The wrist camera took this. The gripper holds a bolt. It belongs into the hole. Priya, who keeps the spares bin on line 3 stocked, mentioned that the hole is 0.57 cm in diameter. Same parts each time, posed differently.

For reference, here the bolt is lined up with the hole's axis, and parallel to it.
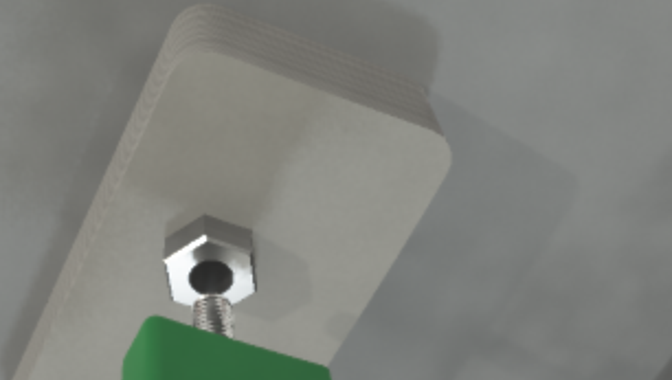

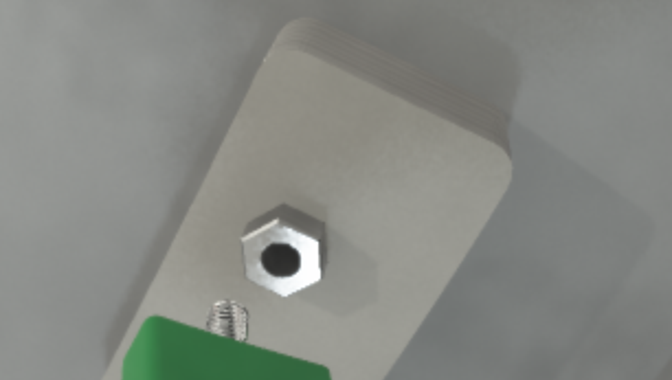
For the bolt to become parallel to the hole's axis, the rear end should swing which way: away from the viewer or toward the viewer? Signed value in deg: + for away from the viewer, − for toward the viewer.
-1

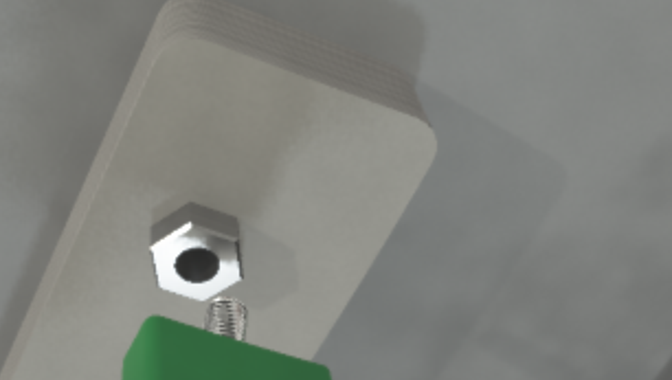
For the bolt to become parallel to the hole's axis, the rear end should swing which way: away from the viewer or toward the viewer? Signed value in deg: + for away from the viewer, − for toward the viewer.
2

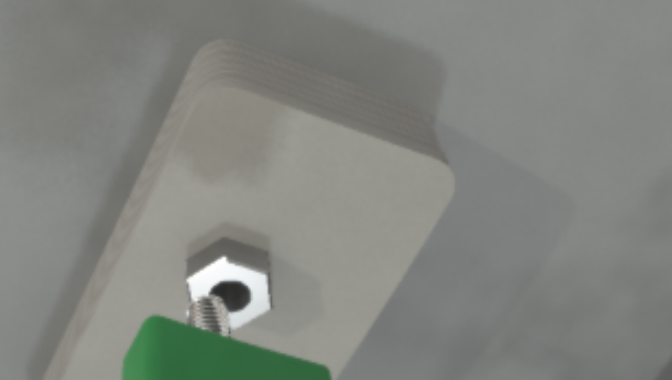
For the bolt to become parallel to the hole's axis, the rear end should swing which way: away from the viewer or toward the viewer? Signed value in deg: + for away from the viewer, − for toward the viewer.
0

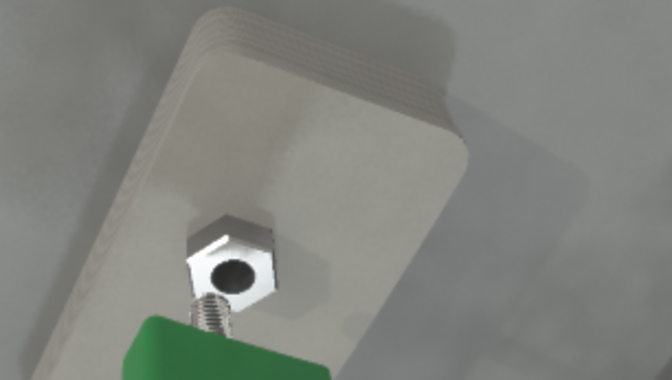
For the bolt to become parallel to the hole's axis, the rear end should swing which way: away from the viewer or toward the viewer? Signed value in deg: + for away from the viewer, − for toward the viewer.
-1

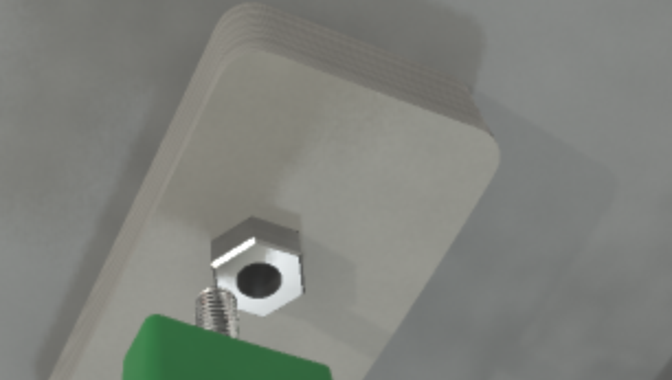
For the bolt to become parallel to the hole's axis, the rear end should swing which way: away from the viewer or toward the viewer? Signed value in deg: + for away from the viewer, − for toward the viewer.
-3

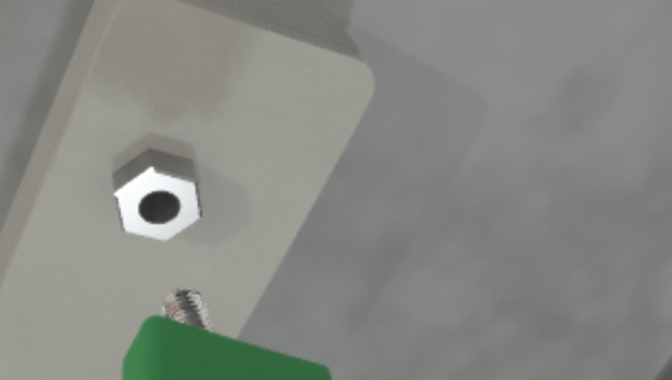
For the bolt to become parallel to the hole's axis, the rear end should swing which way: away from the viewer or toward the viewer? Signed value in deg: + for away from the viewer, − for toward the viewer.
-1
